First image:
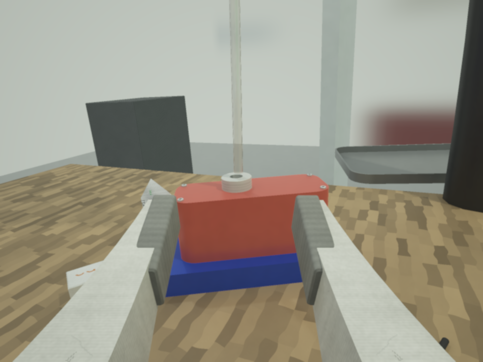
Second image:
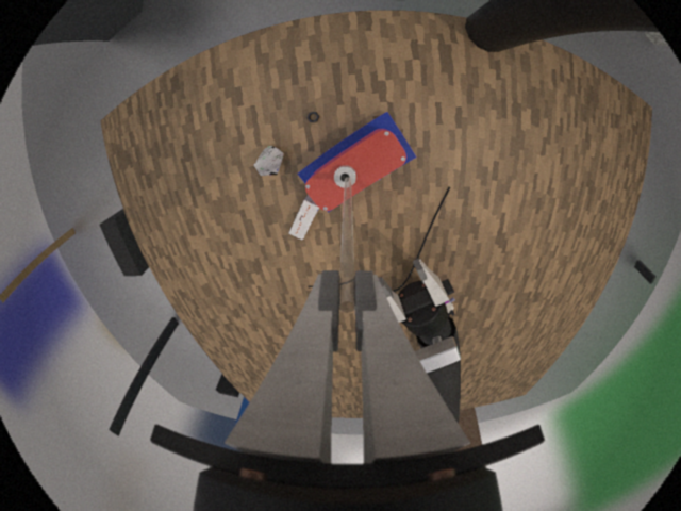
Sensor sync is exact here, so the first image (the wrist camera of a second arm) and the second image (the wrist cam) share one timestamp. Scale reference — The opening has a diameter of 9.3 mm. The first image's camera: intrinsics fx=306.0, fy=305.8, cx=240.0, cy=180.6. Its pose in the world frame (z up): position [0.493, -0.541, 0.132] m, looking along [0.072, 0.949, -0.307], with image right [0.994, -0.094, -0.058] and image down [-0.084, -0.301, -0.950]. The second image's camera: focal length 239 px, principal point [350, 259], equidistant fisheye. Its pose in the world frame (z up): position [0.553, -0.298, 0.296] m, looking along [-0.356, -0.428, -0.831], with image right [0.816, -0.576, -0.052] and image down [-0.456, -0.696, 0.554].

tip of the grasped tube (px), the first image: [238, 172]
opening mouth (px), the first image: [236, 176]
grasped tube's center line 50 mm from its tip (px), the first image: [236, 97]
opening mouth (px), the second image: [344, 177]
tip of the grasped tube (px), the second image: [347, 180]
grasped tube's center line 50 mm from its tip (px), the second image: [347, 198]
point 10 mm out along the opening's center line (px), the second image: [344, 180]
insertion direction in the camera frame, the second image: [0.05, -0.55, 0.83]
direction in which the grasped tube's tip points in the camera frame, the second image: [-0.01, -0.58, 0.81]
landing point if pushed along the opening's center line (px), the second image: [348, 179]
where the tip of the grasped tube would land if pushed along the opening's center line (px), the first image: [238, 177]
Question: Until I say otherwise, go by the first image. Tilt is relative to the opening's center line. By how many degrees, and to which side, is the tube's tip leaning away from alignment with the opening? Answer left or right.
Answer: 2 degrees, left
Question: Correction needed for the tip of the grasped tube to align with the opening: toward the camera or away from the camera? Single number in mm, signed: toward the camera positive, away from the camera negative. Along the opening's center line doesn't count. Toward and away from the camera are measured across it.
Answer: -3
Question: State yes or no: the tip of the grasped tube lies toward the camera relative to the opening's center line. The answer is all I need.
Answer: yes
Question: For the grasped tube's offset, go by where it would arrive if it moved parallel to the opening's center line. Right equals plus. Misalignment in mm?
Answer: 2 mm
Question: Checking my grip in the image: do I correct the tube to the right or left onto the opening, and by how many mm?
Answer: Left, 2 mm
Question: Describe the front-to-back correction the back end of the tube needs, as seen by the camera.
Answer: Leaning away from the camera
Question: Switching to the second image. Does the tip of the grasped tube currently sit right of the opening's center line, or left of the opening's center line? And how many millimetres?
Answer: right, 3 mm
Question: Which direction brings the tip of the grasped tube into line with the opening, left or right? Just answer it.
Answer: left
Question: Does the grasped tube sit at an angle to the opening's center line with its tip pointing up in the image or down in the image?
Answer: up
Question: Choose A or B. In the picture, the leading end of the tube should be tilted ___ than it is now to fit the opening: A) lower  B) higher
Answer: A
